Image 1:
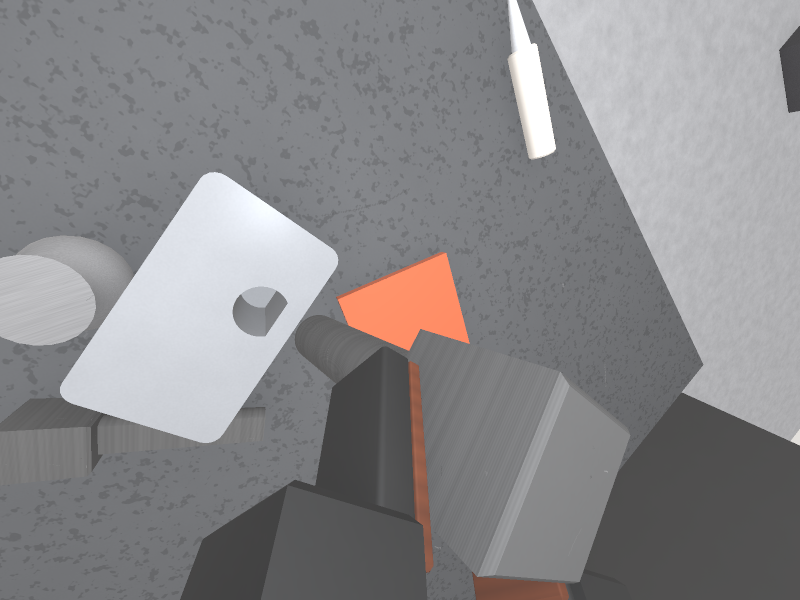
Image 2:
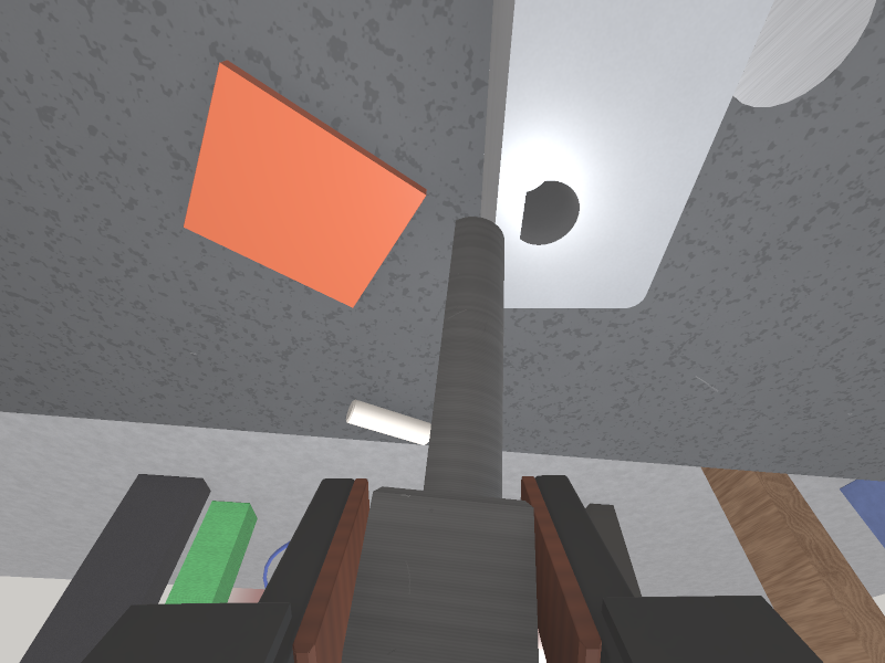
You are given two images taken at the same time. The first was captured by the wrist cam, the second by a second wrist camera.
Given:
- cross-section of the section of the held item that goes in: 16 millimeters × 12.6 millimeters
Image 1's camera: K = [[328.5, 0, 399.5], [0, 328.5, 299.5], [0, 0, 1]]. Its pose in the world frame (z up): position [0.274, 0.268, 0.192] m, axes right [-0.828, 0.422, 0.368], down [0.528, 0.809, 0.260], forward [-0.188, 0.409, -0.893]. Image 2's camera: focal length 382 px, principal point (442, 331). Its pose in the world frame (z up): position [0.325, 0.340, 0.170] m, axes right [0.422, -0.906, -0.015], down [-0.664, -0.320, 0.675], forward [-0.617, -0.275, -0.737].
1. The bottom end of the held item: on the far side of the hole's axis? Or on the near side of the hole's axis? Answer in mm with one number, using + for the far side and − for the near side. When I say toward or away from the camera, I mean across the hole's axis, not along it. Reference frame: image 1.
10.6

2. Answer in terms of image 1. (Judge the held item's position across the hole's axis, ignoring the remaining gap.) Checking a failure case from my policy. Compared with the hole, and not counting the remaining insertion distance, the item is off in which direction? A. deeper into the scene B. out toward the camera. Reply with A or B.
A
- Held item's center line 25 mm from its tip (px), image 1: (347, 355)
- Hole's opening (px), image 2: (544, 214)
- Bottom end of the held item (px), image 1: (317, 337)

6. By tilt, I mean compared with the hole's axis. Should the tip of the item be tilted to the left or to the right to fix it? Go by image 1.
The tip should be tilted to the right.

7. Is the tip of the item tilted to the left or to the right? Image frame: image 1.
The tip is tilted to the left.

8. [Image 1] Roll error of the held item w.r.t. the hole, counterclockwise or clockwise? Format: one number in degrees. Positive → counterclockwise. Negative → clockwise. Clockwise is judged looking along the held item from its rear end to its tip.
0
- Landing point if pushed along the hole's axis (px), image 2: (471, 226)
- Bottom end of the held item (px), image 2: (473, 241)
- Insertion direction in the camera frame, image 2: [0.01, -0.68, 0.74]

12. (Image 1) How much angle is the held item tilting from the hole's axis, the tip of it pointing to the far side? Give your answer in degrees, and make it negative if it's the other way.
6

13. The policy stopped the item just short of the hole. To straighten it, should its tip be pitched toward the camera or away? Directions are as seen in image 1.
Its tip should be pitched toward the camera.
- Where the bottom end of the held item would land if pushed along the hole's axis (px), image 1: (314, 329)
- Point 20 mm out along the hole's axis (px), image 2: (560, 254)
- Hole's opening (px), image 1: (261, 312)
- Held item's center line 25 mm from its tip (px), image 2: (467, 319)
